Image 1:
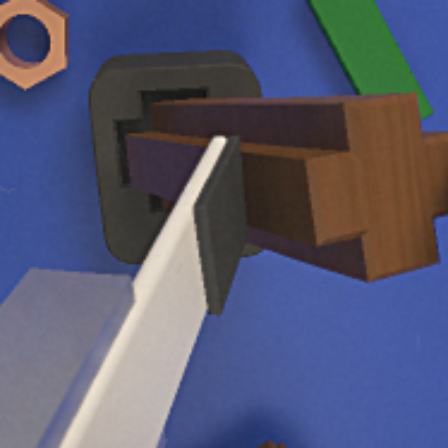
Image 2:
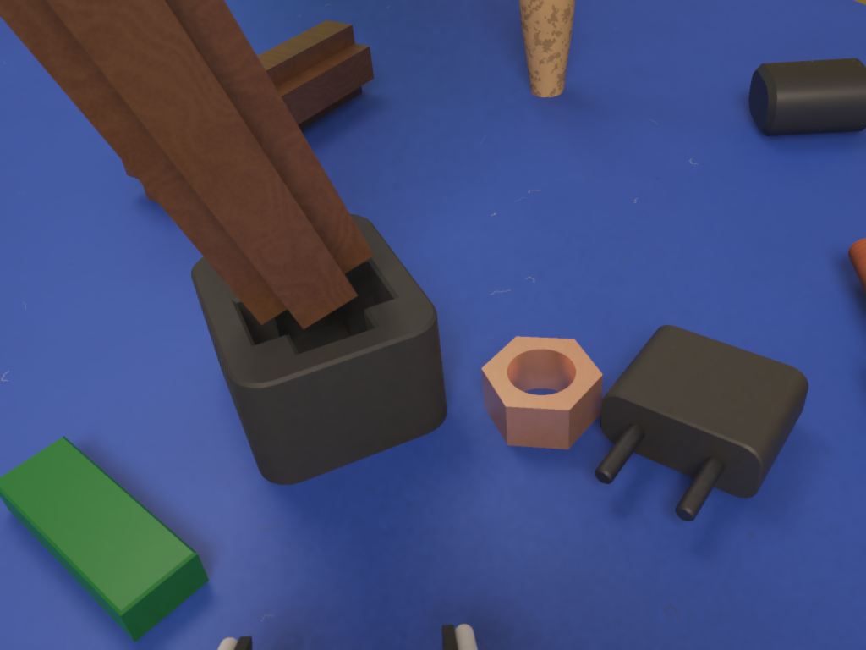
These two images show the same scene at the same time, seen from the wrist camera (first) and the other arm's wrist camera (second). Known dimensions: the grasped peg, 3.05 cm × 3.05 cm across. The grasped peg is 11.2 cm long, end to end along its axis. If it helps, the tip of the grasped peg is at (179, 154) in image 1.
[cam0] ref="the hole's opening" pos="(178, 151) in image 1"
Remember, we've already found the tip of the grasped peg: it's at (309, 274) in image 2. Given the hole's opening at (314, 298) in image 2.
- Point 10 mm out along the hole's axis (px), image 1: (179, 159)
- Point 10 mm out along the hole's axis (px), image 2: (306, 264)
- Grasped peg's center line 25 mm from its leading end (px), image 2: (260, 205)
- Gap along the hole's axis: 0.8 cm
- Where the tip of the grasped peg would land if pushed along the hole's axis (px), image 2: (315, 300)
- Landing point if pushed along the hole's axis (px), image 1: (178, 148)
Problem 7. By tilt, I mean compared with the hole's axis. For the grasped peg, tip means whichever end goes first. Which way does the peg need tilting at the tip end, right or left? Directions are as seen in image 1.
Right
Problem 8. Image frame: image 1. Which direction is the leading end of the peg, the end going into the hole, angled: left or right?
left
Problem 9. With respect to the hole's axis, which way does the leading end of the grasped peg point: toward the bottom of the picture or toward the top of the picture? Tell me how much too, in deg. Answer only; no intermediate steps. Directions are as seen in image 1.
Down, 10°
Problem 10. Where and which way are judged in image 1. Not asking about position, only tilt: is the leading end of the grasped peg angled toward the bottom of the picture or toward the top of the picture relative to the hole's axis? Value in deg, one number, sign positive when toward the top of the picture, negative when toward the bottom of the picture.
-10
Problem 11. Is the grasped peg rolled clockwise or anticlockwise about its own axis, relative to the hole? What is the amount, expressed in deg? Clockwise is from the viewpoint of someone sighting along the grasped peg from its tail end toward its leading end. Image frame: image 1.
0°
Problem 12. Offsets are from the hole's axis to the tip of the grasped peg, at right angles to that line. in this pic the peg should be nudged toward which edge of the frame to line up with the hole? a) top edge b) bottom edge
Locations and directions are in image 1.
b
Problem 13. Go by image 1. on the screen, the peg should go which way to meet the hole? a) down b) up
a
